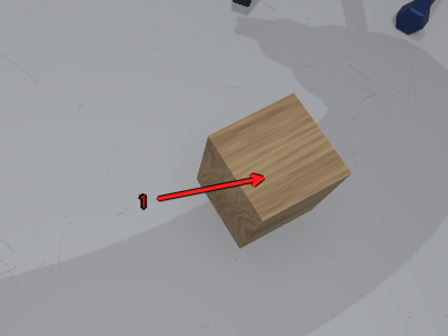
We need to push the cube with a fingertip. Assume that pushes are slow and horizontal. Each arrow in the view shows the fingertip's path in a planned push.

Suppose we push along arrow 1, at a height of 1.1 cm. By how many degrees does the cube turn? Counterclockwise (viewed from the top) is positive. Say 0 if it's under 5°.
-27
